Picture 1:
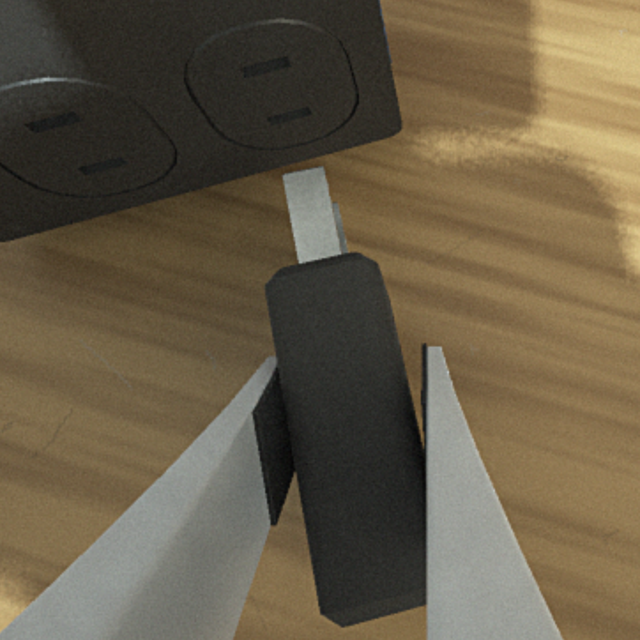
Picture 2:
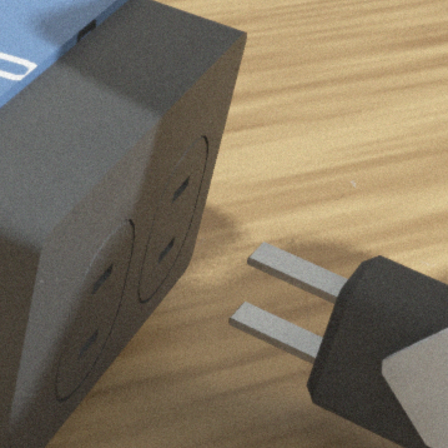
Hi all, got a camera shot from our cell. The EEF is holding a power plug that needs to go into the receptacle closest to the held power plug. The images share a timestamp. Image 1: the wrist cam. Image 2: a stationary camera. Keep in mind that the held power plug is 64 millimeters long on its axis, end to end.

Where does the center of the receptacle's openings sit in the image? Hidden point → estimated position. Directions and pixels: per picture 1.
(278, 93)
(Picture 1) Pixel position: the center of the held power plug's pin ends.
(312, 189)
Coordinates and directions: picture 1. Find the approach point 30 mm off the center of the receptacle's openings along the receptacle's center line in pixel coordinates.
(320, 260)
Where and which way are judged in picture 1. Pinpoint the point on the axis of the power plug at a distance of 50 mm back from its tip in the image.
(374, 498)
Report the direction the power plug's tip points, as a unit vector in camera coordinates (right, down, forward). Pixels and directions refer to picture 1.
[-0.24, -0.93, 0.26]
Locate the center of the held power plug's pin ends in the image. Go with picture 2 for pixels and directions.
(244, 282)
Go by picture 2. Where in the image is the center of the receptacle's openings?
(173, 220)
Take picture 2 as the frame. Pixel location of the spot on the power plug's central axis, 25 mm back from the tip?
(382, 346)
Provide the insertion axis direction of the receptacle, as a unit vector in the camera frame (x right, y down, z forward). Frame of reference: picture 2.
[-0.86, -0.36, 0.37]
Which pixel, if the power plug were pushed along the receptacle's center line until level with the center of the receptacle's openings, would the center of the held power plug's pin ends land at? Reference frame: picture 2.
(167, 250)
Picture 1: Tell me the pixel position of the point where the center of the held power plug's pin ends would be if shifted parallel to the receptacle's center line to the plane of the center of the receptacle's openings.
(293, 116)
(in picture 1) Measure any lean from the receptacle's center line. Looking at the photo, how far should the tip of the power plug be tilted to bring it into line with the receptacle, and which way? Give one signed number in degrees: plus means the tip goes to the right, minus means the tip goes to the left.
-3°
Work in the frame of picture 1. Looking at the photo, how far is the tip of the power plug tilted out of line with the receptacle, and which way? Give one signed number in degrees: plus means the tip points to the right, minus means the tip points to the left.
3°
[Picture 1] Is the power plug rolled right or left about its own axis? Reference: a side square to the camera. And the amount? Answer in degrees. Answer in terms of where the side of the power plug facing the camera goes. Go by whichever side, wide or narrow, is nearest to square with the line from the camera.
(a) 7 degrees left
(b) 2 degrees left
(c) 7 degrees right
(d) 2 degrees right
a
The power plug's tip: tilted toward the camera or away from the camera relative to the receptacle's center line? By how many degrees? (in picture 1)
Toward, 1 degree
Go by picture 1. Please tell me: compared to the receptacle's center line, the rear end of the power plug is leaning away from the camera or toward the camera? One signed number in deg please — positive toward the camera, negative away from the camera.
-1
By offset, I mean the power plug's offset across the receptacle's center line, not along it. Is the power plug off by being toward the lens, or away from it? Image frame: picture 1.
Away from the lens, 7 mm.
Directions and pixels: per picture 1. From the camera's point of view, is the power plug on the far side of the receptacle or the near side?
The far side
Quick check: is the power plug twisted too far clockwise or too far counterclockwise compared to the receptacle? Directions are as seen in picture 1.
clockwise
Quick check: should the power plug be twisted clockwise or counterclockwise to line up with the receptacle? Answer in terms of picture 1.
counterclockwise
